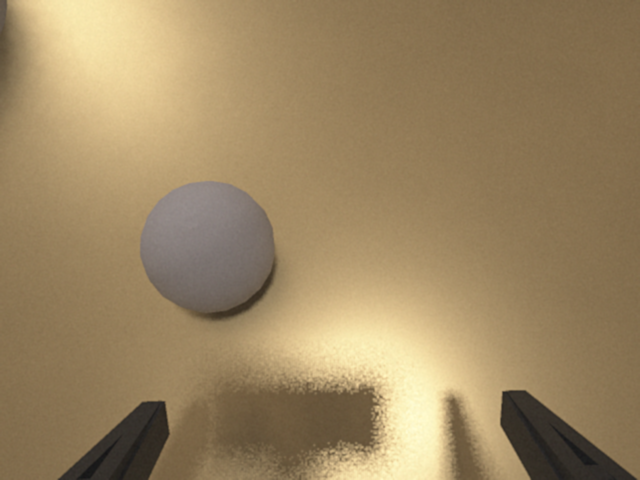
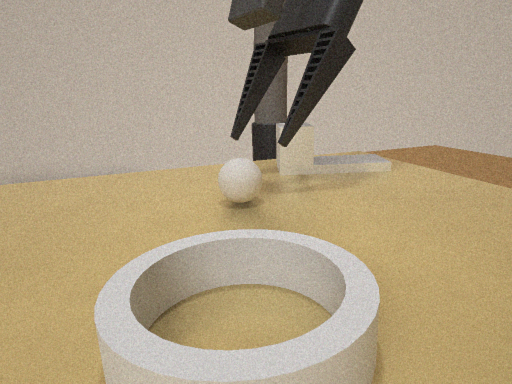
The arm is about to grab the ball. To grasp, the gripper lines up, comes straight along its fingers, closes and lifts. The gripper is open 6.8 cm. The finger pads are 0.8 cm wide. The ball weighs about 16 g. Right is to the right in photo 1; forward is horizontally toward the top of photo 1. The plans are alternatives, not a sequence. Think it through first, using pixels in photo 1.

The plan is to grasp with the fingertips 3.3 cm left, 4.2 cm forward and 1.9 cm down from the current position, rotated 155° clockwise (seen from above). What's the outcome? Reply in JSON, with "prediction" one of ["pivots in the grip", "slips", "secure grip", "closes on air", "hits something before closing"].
Open fingertips: [90, 303] and [320, 196]
Their height above the table: 2.4 cm
Way in: clear.
The fingers overlap it by 1.6 cm from their tips.
Width at the pads: 3.5 cm
Once gripped, the pads press on it about 10° from head-on.
Weight: about 16 g
Center of mass: [209, 246]
The pads can hold that.
Answer: {"prediction": "secure grip"}

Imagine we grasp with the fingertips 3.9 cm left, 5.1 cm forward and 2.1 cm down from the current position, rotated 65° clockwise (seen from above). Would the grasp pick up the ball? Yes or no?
Open fingertips: [153, 130] and [241, 328]
Their height above the table: 2.2 cm
Way in: clear.
The fingers overlap it by 1.6 cm from their tips.
Width at the pads: 3.5 cm
Once gripped, the pads press on it about 15° from head-on.
Weight: about 16 g
Center of mass: [209, 246]
The pads can hold that.
Answer: Yes

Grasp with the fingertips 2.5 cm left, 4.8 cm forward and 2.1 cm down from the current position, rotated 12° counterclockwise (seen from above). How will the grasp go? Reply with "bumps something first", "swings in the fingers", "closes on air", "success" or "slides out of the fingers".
Open fingertips: [121, 259] and [359, 205]
Their height above the table: 2.2 cm
Way in: clear.
The fingers overlap it by 1.6 cm from their tips.
Width at the pads: 3.5 cm
Once gripped, the pads press on it about 15° from head-on.
Weight: about 16 g
Center of mass: [209, 246]
The pads can hold that.
Answer: success
